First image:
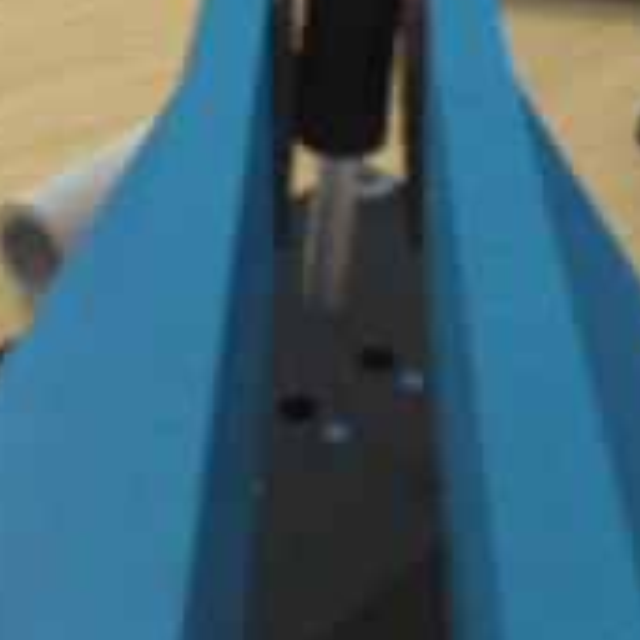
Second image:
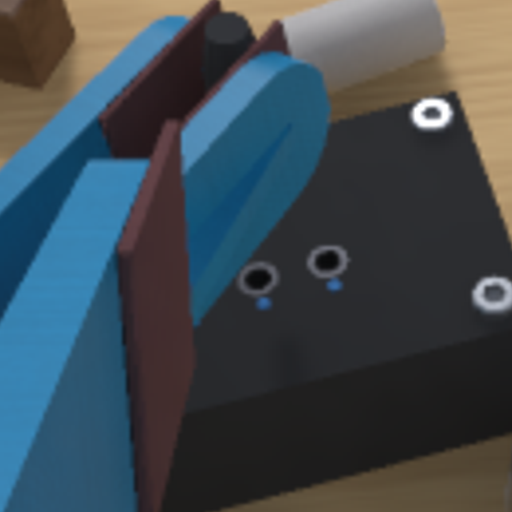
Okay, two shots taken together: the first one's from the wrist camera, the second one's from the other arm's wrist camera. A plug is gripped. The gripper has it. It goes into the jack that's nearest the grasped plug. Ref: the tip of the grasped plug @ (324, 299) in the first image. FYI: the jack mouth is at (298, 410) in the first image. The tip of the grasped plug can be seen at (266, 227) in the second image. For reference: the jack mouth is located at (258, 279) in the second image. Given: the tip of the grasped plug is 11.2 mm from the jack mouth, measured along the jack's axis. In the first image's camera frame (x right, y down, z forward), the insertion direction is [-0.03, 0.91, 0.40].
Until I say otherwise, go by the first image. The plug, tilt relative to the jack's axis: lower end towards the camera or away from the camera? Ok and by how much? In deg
0 deg
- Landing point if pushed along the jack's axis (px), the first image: (320, 393)
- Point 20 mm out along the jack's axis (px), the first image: (303, 236)
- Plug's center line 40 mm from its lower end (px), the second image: (229, 40)
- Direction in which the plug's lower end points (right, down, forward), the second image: [0.06, 0.60, 0.80]
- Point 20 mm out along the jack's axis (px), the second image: (235, 196)
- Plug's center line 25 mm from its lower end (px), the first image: (346, 67)
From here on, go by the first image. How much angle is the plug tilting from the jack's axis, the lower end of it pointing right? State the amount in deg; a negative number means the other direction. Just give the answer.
-3
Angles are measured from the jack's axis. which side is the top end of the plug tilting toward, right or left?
right
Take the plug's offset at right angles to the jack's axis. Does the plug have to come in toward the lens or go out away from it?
in
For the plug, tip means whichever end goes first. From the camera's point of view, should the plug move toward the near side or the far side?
Toward the near side.
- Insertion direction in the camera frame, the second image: [0.10, 0.62, 0.78]
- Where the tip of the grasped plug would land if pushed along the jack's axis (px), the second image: (278, 272)
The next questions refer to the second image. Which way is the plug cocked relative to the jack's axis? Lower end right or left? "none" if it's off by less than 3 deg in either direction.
none
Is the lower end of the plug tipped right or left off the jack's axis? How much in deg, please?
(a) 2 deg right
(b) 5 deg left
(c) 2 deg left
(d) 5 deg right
c
